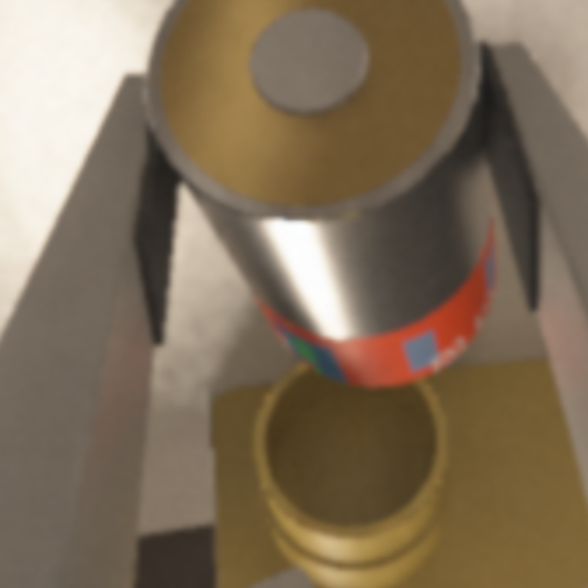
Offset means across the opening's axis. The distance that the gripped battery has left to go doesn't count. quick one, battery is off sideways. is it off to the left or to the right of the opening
to the right

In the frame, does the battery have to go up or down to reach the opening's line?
It has to go down in the frame.

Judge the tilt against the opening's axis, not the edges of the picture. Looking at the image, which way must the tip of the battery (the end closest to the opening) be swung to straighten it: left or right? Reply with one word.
left

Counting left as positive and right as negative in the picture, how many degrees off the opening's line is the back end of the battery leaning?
6.1°

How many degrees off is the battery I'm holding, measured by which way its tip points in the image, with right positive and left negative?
6.1°
